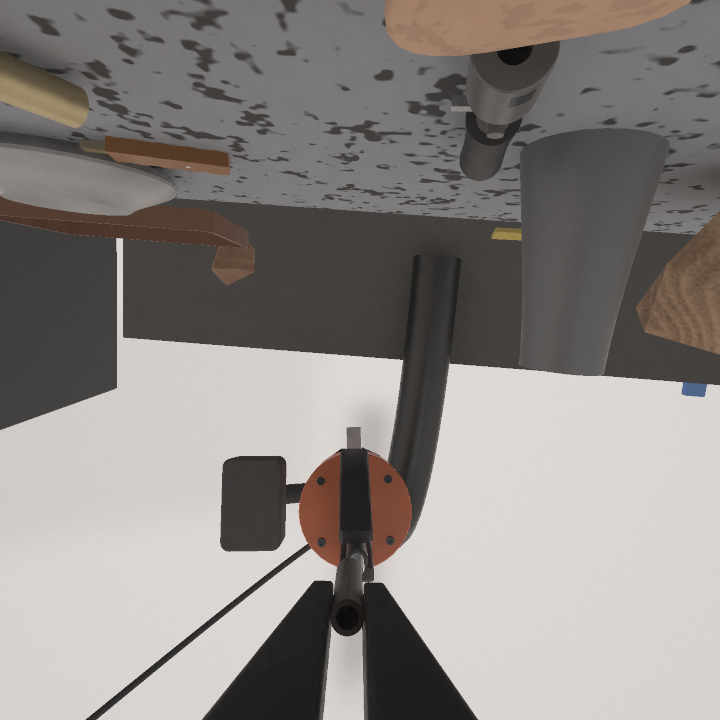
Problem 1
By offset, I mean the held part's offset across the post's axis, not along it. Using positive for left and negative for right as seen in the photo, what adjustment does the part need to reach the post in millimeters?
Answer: -2.6 mm
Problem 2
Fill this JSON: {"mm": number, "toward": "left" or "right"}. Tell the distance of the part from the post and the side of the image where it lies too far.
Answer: {"mm": 2.6, "toward": "left"}
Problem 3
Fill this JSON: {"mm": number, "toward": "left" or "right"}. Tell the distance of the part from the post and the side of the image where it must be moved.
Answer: {"mm": 2.6, "toward": "right"}
